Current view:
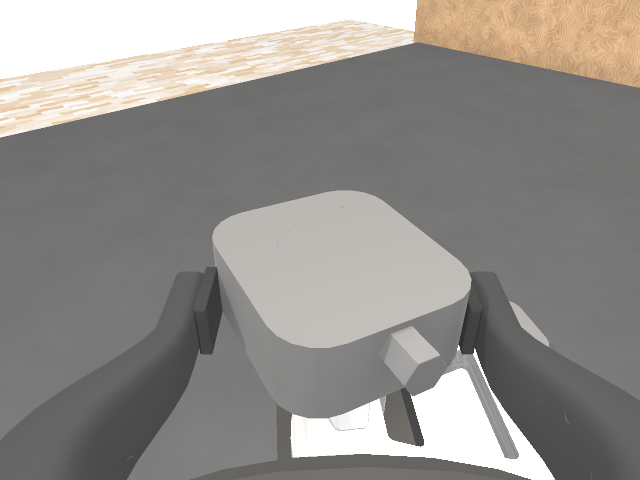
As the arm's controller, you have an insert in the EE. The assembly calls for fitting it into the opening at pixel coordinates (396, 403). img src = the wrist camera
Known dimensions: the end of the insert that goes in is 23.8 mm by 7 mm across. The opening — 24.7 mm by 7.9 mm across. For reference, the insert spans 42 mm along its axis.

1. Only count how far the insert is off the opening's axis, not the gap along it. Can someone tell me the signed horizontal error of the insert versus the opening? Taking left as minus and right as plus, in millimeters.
-16.1 mm
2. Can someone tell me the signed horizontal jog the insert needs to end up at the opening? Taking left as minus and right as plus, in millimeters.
+16.1 mm
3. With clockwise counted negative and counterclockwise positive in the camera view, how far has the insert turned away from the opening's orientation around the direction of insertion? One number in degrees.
+23°
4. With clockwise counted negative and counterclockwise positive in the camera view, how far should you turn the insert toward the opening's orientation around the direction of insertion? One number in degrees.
-23°
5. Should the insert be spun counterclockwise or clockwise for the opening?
Clockwise
